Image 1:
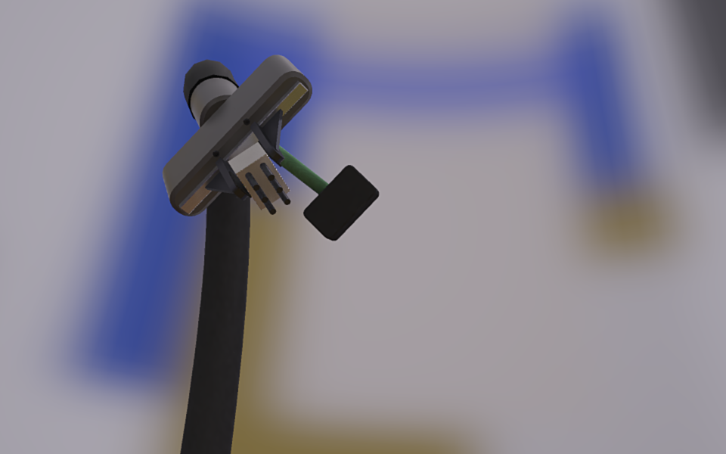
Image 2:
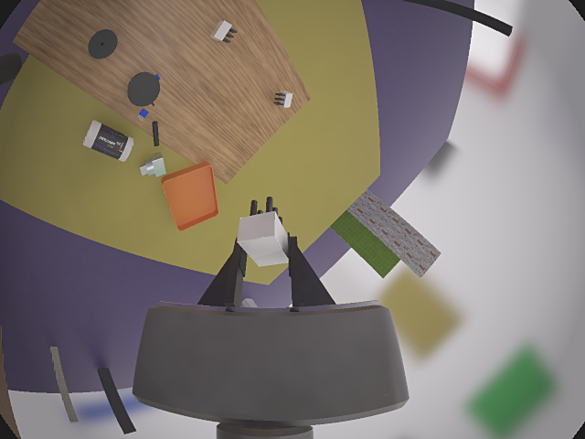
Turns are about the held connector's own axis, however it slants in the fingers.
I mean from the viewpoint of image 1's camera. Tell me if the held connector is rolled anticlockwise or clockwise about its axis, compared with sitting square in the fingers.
clockwise
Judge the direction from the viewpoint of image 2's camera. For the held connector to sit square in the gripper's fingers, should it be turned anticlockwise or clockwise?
clockwise
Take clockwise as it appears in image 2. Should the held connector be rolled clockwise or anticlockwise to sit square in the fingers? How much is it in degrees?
15° clockwise
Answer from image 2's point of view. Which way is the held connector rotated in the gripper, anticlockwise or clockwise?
anticlockwise
